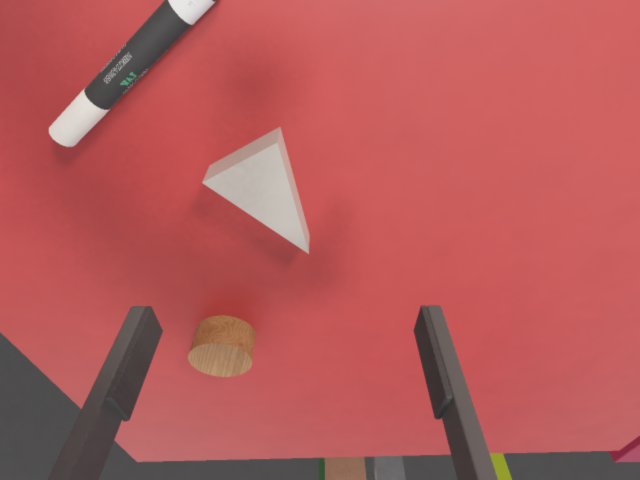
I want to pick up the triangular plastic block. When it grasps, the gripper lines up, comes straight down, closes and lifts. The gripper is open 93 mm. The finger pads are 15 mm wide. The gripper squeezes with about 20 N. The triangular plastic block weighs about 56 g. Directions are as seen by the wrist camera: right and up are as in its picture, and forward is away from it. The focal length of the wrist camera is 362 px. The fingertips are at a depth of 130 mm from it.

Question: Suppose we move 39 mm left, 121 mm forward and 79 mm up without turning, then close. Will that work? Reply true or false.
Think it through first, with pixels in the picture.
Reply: Open fingertips: (180, 166) and (314, 166)
Their height above the table: 7 mm
Way in: clear.
The fingers overlap it by 16 mm from their tips.
Width at the pads: 57 mm
Once gripped, the pads press on it about 5° from head-on.
Weight: about 56 g
Center of mass: (266, 188), 19 mm horizontally from the middle of where it's gripped
The pads can hold that.
Answer: true

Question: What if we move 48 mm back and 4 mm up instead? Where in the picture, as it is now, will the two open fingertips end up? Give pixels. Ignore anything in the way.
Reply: (64, 343) and (471, 342)

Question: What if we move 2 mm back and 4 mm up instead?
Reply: (155, 308) and (418, 307)

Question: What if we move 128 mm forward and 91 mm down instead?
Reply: (238, 406) and (368, 406)

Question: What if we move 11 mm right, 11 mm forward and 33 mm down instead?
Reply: (200, 396) and (438, 395)

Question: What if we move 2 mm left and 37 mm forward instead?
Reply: (188, 300) and (390, 300)

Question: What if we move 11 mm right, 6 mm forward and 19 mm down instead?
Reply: (195, 364) and (442, 363)

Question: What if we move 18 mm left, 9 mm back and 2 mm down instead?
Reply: (90, 331) and (369, 331)
